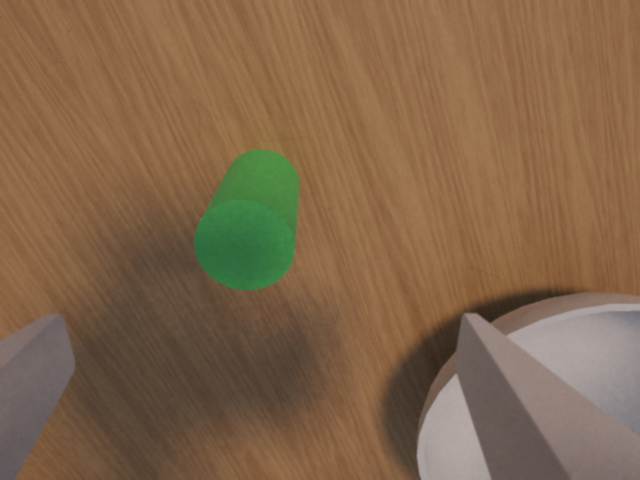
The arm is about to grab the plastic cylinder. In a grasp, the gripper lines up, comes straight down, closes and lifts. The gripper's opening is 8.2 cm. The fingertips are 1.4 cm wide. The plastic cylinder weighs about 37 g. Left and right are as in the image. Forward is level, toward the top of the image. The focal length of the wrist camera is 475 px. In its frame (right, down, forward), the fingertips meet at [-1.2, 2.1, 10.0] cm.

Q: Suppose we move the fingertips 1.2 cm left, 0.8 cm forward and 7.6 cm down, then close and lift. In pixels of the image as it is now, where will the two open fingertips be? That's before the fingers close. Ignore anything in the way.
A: [130, 184] and [366, 184]

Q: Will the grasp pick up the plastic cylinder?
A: Yes

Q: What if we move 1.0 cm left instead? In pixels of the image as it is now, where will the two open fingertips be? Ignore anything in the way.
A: [23, 340] and [413, 339]

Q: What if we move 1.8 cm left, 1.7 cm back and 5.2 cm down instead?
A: [97, 285] and [351, 285]

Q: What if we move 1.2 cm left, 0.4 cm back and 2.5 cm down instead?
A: [71, 293] and [386, 292]

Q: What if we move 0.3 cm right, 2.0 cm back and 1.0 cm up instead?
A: [83, 448] and [473, 446]

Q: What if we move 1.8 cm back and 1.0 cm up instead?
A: [67, 438] and [460, 435]

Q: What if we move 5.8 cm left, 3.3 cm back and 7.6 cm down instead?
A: [28, 288] and [242, 288]

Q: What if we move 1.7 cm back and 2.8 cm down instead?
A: [127, 328] and [421, 327]

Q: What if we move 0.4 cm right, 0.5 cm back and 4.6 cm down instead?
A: [158, 257] and [428, 257]
